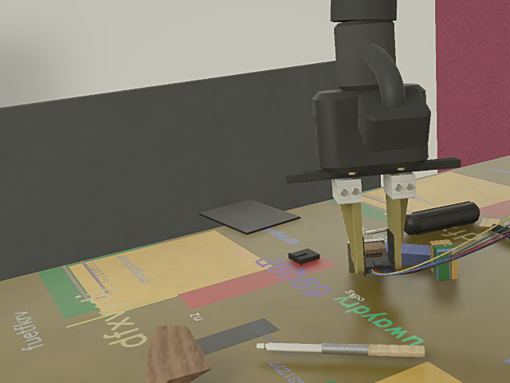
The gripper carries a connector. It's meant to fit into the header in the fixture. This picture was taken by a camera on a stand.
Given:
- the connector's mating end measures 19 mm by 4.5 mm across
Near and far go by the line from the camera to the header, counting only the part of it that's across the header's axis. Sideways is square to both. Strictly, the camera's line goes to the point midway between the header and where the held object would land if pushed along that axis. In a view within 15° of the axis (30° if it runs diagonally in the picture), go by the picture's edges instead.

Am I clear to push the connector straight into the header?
Not yet. Swing the connector's back end 3 degrees right and 2 degrees to the far side, pivoting on its leading end. Shift the connector 2.2 mm left and 1.0 mm to the far side. Then push it straight in.

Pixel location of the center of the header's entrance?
(370, 256)

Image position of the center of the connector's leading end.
(375, 259)

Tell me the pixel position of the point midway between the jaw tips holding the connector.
(377, 271)

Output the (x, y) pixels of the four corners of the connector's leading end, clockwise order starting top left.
(362, 257), (387, 256), (387, 261), (362, 263)

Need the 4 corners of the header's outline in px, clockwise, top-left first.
(357, 254), (382, 252), (382, 258), (357, 260)

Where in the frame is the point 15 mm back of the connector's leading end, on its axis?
(377, 266)

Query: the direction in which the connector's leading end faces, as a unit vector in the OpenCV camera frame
[0.03, -0.26, 0.96]

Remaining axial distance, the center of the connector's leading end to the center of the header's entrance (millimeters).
11.4 mm

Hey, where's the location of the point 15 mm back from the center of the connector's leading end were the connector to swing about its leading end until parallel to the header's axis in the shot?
(379, 267)
